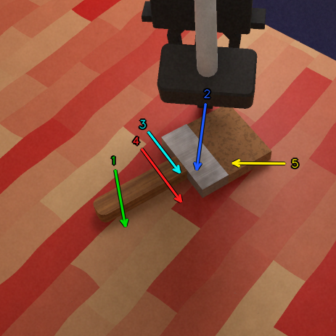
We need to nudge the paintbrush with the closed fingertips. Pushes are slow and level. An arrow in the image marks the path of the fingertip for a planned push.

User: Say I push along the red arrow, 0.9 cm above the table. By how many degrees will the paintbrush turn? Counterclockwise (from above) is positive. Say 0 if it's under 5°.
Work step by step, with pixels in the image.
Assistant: The push goes from [142, 149] to [180, 201].
In the image, it goes mostly down.
The center of mass is at [193, 160].
The push's line passes left of the center of mass.
Pushing down, left of the center of mass, turns it counterclockwise.
Answer: 36
